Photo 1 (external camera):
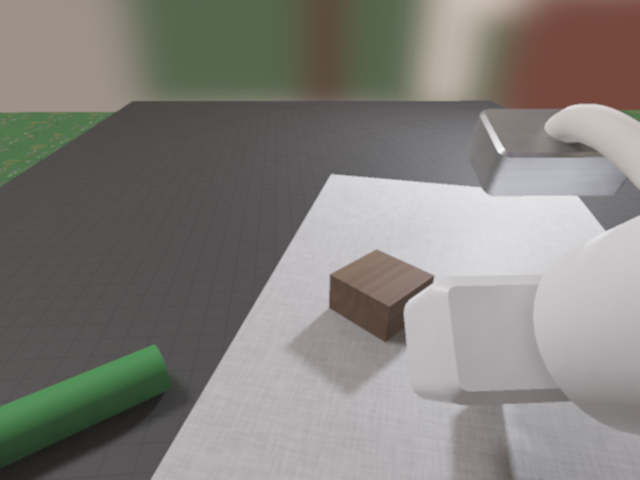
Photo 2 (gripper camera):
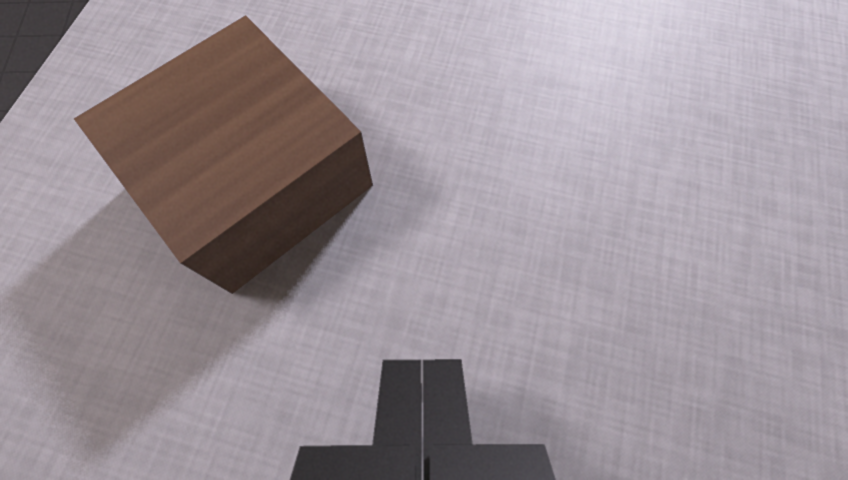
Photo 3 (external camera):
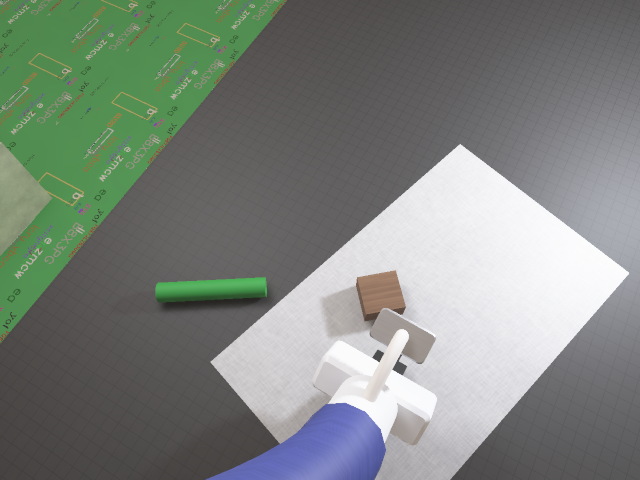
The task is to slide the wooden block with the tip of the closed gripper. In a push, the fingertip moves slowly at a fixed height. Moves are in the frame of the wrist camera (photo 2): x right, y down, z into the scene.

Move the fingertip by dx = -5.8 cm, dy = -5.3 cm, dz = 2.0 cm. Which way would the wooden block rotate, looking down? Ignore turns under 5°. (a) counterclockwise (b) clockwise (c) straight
b

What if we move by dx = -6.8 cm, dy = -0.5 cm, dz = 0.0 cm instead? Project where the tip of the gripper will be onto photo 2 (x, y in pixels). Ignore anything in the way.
(115, 378)

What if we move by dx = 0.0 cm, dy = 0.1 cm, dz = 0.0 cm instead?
(422, 401)

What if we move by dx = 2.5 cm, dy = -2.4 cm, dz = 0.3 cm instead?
(532, 288)

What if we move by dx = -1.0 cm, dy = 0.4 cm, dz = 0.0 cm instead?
(375, 418)
